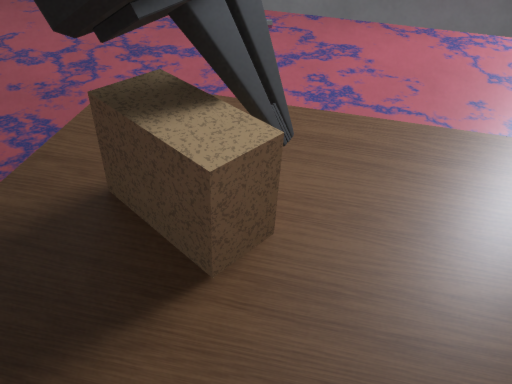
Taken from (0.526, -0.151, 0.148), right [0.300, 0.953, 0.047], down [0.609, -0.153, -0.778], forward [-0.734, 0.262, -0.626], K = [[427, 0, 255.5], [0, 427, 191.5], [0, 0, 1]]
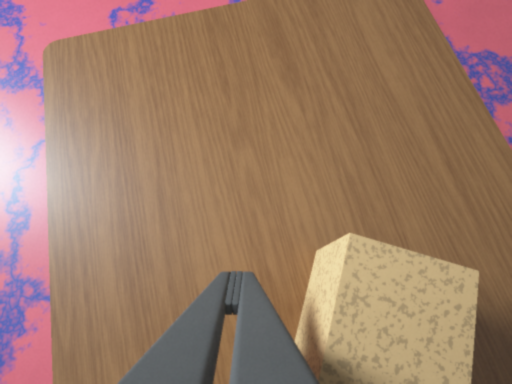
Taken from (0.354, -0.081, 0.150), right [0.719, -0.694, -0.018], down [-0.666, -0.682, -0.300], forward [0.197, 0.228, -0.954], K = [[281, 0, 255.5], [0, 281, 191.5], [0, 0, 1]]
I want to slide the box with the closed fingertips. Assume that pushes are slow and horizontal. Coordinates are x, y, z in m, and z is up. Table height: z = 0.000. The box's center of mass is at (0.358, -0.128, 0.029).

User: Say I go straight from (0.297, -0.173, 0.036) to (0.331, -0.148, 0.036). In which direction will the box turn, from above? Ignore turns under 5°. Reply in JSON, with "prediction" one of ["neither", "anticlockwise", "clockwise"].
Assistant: {"prediction": "neither"}
